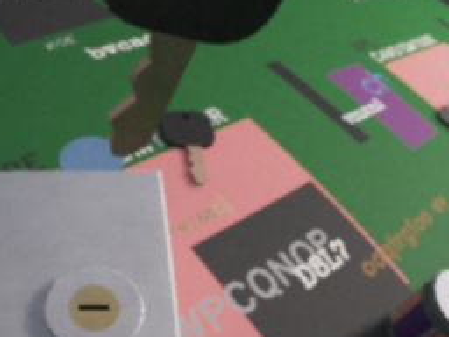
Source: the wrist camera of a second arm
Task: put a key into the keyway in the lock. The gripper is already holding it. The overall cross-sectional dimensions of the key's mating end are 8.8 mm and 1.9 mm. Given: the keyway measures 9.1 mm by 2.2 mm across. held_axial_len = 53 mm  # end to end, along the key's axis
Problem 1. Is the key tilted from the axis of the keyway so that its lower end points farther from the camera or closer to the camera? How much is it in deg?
closer, 4 degrees
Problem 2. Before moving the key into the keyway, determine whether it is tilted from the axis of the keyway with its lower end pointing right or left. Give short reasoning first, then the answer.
Lower end at (118, 153)
20 mm back along its center line: (159, 58)
If it were straight, that would be at (124, 57)
The difference has a component of 36.2 px right
At about 6.75 px/mm, that's 36.2 / 6.75 = 5.4 mm
Its top leans asin(5.4 / 20) = 16° that way, so its lower end points left
=> left
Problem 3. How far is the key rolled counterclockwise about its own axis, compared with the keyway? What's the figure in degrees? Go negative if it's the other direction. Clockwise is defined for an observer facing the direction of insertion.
10
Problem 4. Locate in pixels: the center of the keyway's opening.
(94, 307)
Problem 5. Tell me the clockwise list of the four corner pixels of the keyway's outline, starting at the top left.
(78, 304), (109, 304), (110, 311), (78, 311)
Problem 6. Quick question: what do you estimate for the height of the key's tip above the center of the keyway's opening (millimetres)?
62.2 mm
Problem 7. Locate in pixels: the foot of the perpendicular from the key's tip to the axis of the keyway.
(98, 150)
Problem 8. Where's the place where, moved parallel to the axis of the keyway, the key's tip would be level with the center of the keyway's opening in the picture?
(106, 310)
